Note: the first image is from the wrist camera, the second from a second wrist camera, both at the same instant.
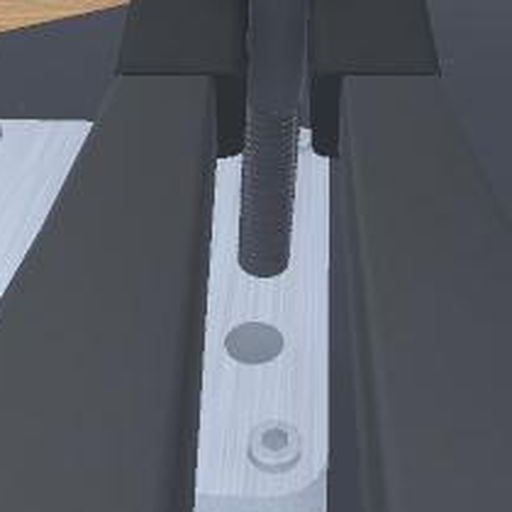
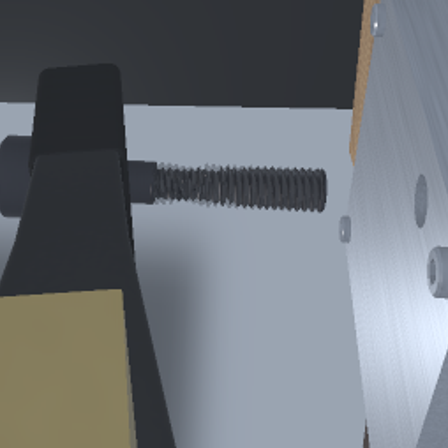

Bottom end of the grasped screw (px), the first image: (263, 260)
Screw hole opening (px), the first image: (254, 342)
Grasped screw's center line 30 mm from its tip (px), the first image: (277, 30)
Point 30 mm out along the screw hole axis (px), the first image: (251, 124)
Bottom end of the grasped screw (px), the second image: (322, 190)
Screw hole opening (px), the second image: (420, 201)
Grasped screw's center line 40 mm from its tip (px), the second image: (23, 176)
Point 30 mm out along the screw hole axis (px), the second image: (185, 191)
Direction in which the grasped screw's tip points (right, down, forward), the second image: [0.99, 0.04, -0.13]
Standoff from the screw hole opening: 12 mm
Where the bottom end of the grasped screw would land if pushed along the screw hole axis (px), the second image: (422, 194)
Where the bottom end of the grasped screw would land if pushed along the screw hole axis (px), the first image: (264, 343)
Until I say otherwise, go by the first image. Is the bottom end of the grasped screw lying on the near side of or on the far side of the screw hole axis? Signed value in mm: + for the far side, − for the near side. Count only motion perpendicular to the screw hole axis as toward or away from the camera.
0
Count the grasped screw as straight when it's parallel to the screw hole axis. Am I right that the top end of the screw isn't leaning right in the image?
No
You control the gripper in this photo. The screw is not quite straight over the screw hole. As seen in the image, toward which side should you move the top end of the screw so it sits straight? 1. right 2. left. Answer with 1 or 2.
2
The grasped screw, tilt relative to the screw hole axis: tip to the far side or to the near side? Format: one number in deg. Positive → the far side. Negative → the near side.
4
